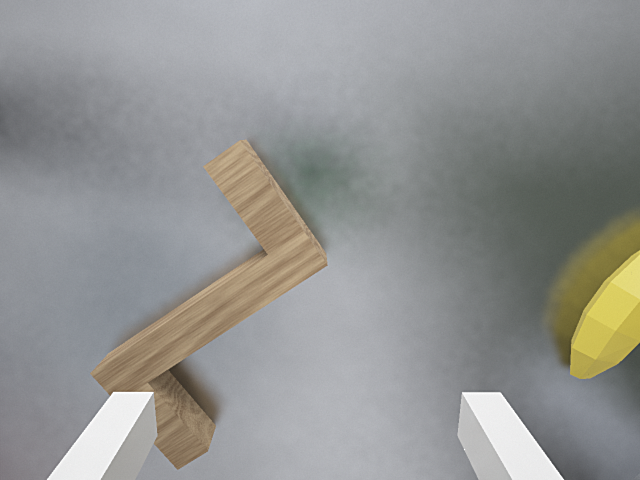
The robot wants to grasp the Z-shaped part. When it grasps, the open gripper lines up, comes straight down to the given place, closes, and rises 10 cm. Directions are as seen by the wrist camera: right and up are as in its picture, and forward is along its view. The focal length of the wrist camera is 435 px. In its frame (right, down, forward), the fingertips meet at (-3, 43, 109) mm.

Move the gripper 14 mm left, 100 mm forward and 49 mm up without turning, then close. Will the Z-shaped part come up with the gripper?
Yes

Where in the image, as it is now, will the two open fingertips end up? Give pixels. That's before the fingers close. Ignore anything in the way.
(205, 226) and (363, 228)

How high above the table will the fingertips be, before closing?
11 mm

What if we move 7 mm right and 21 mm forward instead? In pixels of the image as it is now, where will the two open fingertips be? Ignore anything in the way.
(204, 385) and (458, 386)
